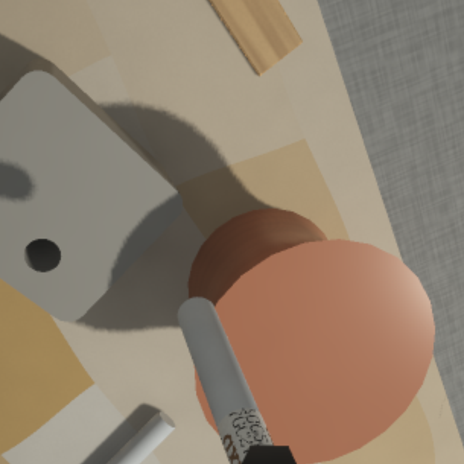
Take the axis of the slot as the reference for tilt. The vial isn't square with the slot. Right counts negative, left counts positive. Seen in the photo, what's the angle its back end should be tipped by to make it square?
2°
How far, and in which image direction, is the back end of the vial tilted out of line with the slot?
2° to the right
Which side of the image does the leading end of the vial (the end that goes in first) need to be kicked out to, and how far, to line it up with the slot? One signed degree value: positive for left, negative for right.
-2°
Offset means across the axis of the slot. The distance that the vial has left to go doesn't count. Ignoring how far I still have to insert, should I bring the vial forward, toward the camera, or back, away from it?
I should bring it forward.
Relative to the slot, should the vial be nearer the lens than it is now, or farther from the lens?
Nearer
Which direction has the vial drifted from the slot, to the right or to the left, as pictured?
It has drifted to the right.
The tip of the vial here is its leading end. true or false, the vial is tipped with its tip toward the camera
true
